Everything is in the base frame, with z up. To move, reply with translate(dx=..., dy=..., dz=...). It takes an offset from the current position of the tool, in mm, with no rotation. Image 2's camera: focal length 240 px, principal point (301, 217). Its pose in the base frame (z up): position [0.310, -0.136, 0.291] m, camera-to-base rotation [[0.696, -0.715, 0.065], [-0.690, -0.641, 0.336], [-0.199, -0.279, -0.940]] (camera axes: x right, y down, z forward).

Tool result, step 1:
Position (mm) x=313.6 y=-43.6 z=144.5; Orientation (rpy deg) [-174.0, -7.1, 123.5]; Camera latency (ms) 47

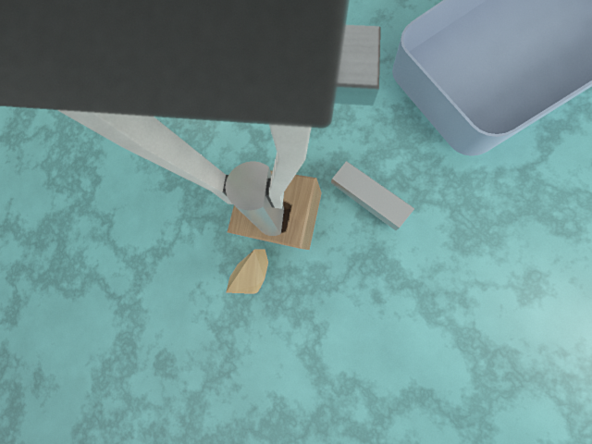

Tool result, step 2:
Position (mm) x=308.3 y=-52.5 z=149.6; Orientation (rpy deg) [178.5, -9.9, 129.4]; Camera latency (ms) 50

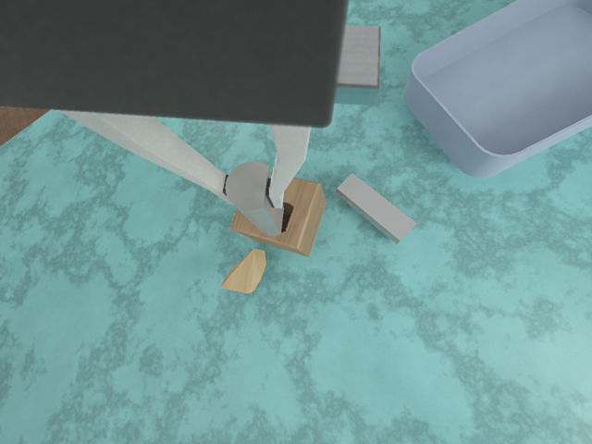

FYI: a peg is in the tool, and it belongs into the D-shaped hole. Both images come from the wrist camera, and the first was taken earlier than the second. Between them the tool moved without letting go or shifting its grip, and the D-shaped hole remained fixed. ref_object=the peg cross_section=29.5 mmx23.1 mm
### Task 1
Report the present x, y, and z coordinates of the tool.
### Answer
x=308.3 y=-52.5 z=149.6
